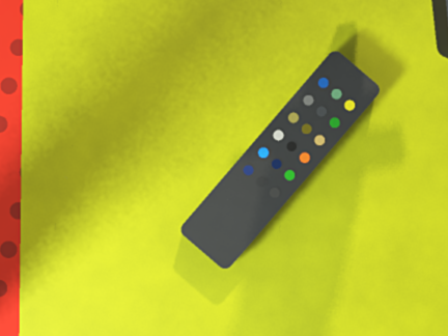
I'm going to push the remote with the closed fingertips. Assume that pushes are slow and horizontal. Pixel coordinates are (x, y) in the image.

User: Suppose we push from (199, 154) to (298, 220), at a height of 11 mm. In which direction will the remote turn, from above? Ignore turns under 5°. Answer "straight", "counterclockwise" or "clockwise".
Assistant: counterclockwise
